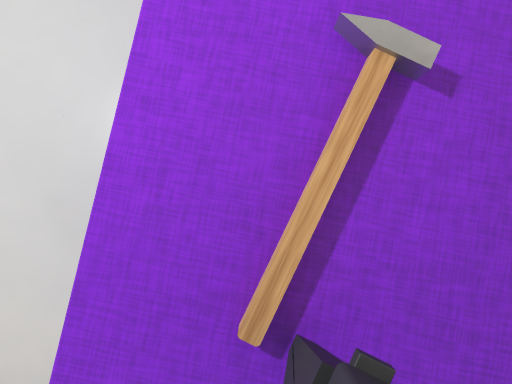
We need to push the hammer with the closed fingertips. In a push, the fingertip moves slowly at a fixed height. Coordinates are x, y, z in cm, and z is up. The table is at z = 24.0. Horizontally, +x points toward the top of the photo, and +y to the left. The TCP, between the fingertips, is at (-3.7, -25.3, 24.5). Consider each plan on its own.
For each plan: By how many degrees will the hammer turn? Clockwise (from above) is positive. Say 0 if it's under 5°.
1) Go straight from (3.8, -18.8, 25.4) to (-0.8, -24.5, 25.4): -11
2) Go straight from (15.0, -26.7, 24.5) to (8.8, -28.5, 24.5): -18
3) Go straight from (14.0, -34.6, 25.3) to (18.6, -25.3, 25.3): 58
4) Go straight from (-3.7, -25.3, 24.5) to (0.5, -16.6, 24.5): 17
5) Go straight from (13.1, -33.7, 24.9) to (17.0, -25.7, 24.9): 48
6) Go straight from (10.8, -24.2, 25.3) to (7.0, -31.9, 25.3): -33
